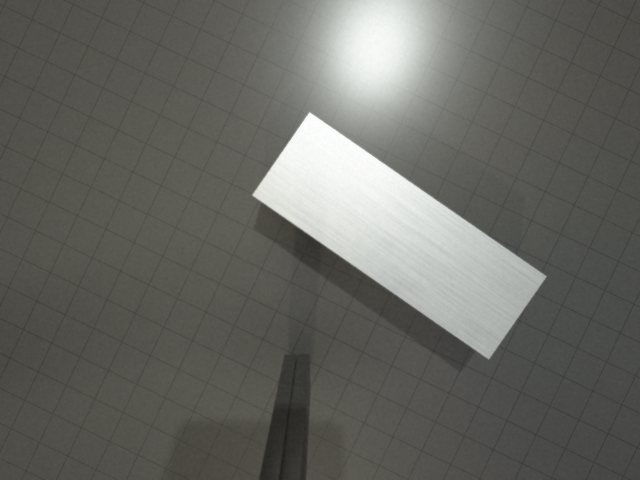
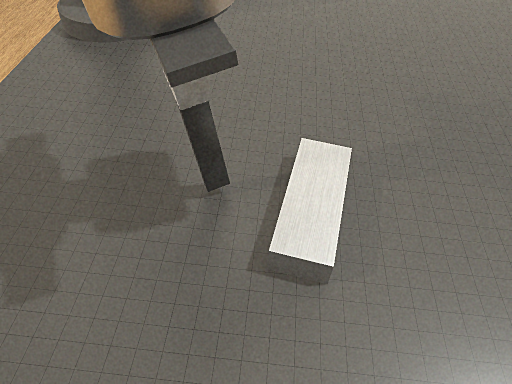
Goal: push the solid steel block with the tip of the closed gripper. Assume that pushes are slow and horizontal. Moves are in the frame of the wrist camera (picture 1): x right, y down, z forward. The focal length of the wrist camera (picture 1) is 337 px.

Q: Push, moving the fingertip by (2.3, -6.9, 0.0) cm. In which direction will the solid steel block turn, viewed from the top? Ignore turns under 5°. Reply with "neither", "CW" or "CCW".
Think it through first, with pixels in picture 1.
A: The push goes from (297, 371) to (361, 180).
In picture 1, it goes mostly up.
The center of mass is at (393, 236).
The push's line passes left of the center of mass.
Pushing up, left of the center of mass, turns it clockwise.
Answer: CW
